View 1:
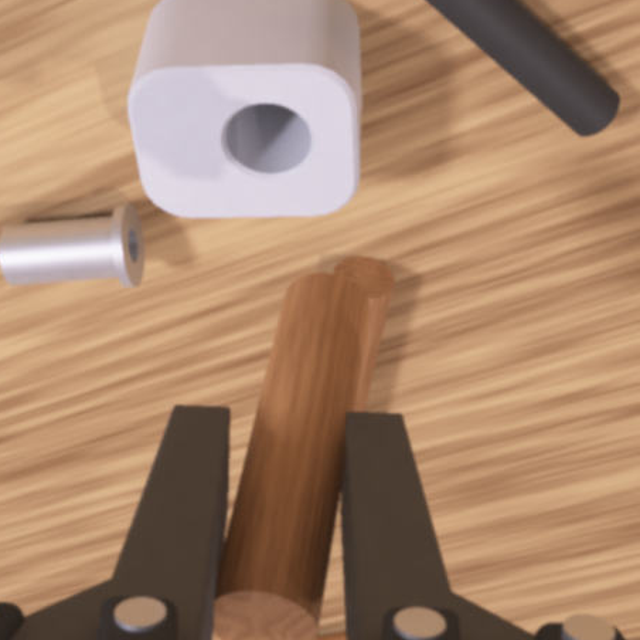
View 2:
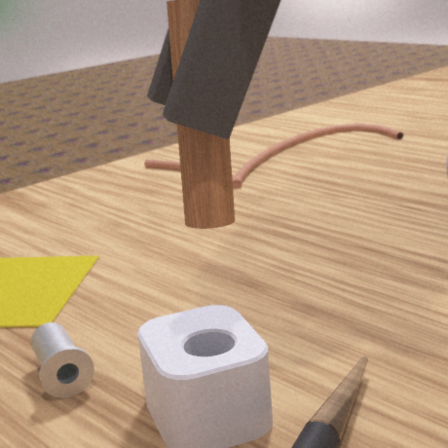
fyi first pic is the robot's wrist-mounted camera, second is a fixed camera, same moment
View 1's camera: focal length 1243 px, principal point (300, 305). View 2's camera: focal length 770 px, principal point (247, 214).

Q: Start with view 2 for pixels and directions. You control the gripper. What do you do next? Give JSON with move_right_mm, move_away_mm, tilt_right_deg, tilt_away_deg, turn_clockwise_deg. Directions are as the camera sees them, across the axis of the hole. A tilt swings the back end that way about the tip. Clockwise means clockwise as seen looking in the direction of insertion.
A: {"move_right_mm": -3.2, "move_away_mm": 10.8, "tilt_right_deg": -1, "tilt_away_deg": -6, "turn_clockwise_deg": 0}
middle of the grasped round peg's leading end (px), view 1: (326, 306)
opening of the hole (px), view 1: (268, 141)
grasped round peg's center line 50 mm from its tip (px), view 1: (268, 595)
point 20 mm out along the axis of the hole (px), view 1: (259, 218)
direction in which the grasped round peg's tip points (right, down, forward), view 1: [0.15, -0.66, 0.74]
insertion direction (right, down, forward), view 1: [0.05, -0.69, 0.72]
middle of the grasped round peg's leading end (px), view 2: (210, 222)
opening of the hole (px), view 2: (209, 342)
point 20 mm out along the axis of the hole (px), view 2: (202, 277)
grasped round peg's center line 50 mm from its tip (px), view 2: (194, 17)
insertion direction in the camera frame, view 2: [0.07, 0.94, 0.33]
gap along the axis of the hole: 40 mm
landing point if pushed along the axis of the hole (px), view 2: (222, 360)
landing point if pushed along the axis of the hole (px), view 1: (335, 140)

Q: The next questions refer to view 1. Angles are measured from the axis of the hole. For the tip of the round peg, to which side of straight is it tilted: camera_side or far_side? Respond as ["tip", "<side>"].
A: ["tip", "far_side"]

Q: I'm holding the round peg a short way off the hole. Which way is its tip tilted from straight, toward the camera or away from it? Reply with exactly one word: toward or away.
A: away

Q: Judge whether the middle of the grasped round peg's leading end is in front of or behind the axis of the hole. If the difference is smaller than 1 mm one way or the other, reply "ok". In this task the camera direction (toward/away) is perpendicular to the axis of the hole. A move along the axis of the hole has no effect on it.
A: in front

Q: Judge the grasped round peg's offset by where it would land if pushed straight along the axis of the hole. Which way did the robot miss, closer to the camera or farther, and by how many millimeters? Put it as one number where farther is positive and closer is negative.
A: -1 mm
